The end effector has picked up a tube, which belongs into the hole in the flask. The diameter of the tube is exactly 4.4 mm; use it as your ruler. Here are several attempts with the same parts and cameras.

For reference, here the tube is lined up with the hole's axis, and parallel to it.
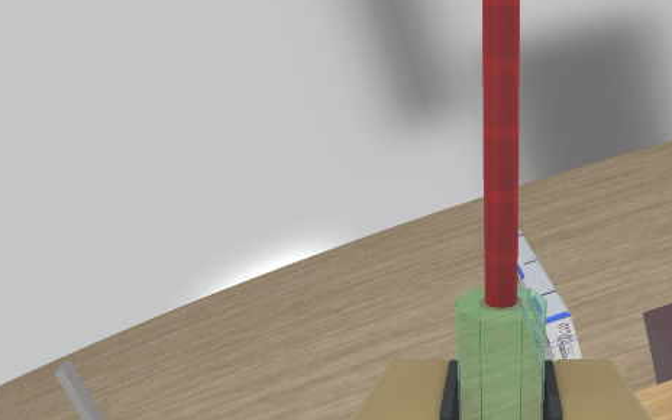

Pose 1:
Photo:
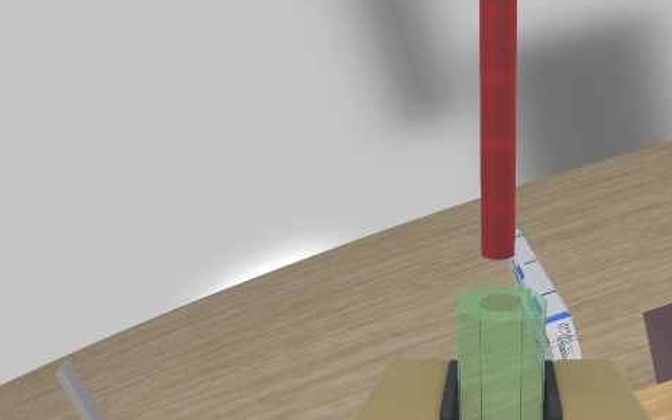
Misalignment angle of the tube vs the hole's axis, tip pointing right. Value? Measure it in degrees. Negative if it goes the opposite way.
0

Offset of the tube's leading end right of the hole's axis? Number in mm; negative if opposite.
0

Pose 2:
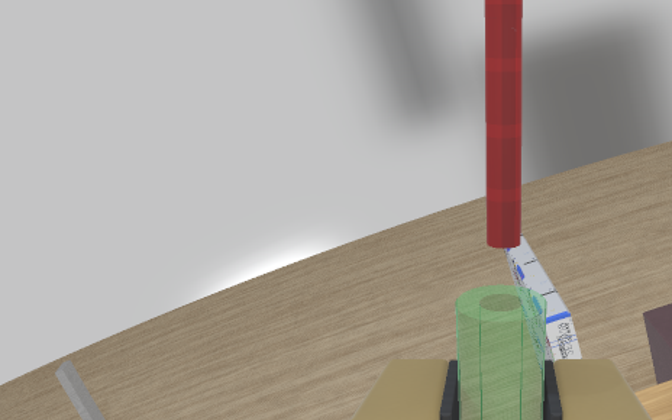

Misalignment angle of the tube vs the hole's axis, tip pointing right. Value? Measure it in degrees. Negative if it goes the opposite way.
0

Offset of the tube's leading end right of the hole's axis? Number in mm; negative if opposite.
0

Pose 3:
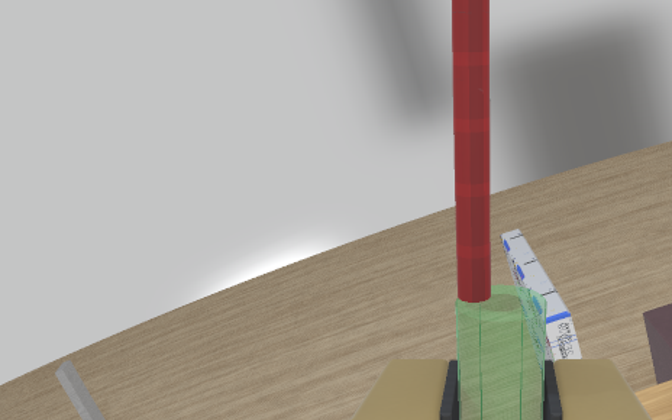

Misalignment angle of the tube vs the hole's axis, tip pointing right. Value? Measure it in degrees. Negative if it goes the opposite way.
0

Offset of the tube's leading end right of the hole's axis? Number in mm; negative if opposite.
-4

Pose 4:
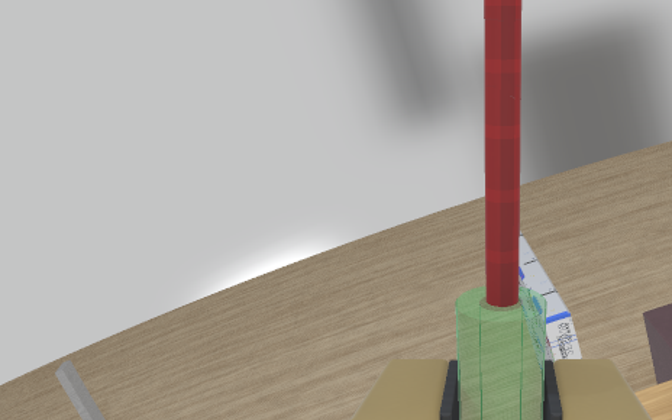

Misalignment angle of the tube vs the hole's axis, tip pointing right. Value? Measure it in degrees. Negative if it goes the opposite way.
0

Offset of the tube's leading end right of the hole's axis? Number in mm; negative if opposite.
0

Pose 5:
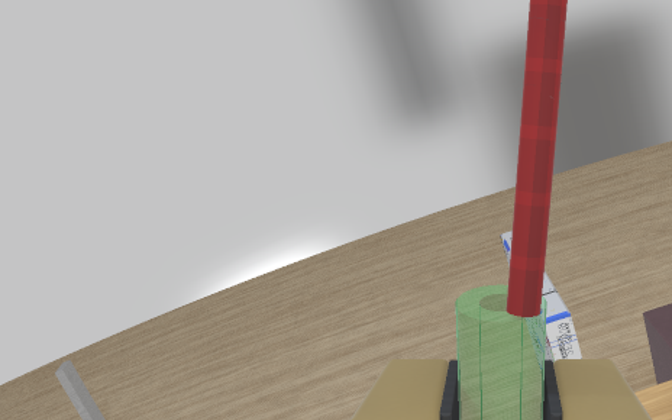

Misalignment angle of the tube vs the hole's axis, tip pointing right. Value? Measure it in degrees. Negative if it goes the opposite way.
-4

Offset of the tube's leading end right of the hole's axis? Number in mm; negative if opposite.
3

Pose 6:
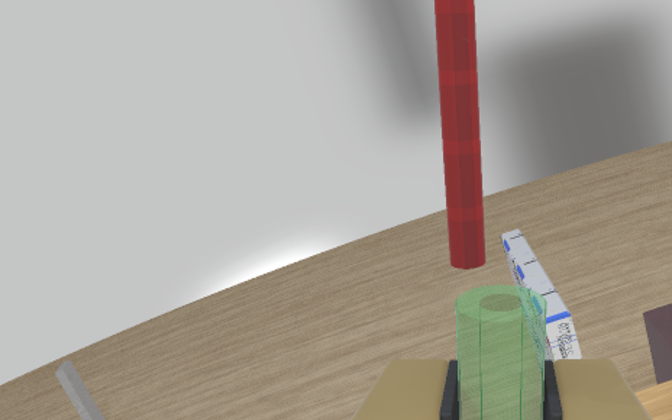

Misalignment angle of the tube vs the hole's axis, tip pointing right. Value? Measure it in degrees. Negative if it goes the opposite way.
2

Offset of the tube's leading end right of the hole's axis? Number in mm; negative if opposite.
-4

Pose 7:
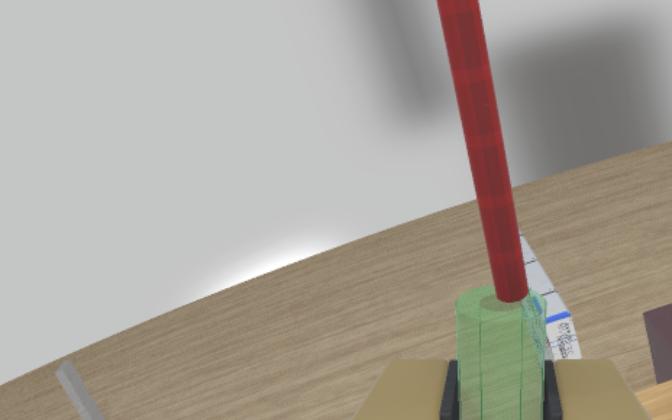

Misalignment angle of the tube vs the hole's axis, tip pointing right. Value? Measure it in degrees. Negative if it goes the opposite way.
9

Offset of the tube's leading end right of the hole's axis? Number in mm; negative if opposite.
2
